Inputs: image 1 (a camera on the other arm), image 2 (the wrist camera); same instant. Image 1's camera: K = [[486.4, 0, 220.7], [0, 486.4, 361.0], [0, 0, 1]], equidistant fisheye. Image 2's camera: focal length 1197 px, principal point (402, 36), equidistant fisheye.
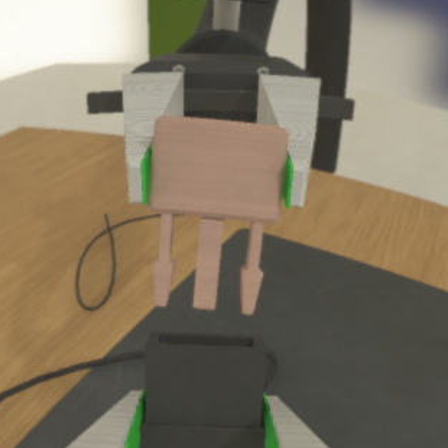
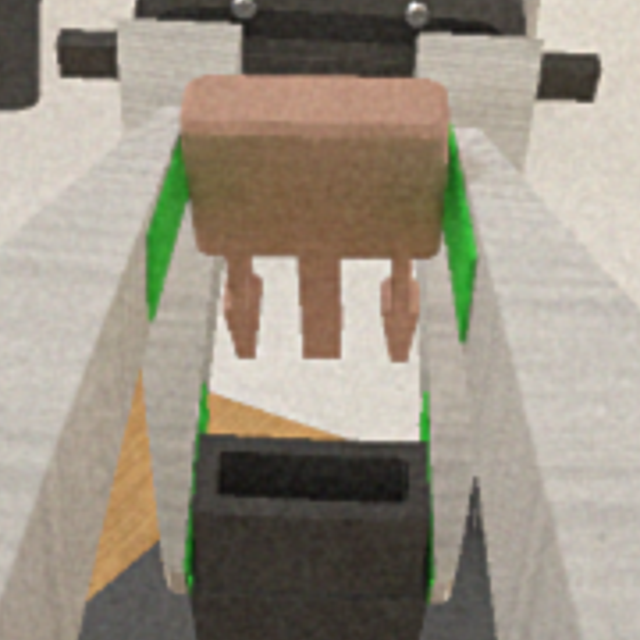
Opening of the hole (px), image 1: (206, 340)
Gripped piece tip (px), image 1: (204, 306)
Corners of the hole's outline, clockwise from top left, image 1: (159, 334), (253, 338), (255, 347), (156, 343)
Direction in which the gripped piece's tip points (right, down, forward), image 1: [-0.10, 0.93, 0.35]
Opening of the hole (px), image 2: (312, 477)
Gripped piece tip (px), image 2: (323, 342)
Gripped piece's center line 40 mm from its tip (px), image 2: (314, 102)
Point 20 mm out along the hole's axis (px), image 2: (315, 386)
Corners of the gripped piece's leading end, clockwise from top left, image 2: (240, 321), (407, 324), (408, 362), (236, 359)
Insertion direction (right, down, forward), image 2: [-0.07, 0.80, 0.60]
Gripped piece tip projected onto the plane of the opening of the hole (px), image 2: (320, 398)
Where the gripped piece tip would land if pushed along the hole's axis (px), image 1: (202, 358)
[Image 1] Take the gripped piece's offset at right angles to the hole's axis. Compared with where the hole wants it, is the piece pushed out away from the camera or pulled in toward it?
Pulled in
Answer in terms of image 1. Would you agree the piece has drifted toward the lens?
Yes
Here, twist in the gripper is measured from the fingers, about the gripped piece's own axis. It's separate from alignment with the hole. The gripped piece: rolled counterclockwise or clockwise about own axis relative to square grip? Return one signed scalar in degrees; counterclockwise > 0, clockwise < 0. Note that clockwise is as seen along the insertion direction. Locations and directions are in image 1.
0
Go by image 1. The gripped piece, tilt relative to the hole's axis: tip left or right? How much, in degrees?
Left, 3°
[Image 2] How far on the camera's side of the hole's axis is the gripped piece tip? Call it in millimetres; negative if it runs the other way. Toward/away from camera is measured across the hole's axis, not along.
-12.7
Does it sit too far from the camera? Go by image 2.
Yes.
